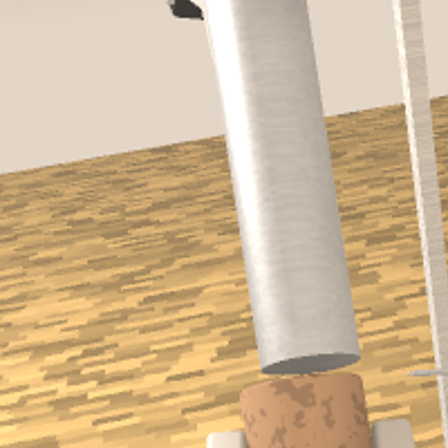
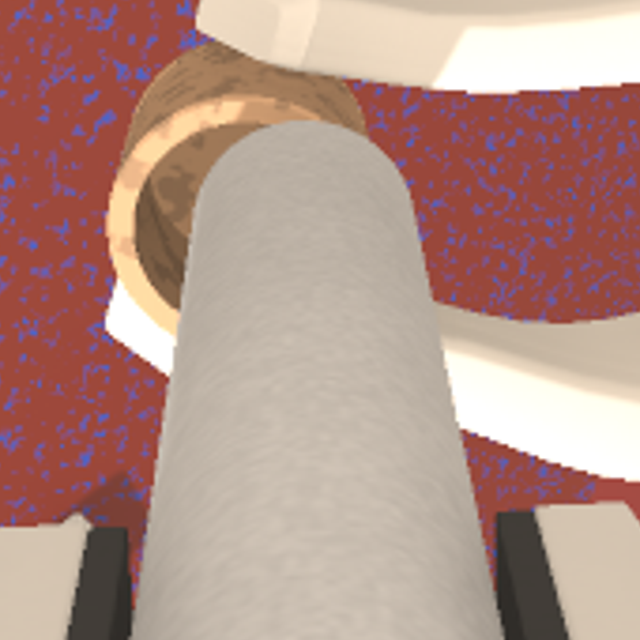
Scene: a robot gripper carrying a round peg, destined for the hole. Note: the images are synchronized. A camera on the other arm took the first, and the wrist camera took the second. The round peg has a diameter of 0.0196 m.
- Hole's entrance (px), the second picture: (244, 228)
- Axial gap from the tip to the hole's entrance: 2.9 mm
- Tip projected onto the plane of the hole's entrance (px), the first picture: (313, 379)
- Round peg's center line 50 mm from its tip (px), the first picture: (272, 111)
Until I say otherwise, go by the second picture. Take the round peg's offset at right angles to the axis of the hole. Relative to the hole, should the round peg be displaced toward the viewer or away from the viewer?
Away from the viewer
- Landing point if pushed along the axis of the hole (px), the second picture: (303, 216)
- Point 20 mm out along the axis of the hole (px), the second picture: (239, 310)
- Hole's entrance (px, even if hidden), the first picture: (300, 385)
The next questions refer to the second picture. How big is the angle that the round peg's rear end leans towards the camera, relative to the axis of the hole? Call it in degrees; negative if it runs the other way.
0.5
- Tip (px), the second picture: (304, 227)
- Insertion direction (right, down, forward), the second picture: [-0.03, -0.23, 0.97]
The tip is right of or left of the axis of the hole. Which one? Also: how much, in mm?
Right, 5.3 mm
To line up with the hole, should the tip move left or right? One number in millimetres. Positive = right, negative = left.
-5.3
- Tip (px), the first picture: (311, 364)
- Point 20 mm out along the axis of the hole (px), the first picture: (285, 286)
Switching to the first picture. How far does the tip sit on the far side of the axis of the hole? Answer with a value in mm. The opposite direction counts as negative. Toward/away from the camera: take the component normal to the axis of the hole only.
-4.8
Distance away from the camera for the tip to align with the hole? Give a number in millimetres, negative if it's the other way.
4.8
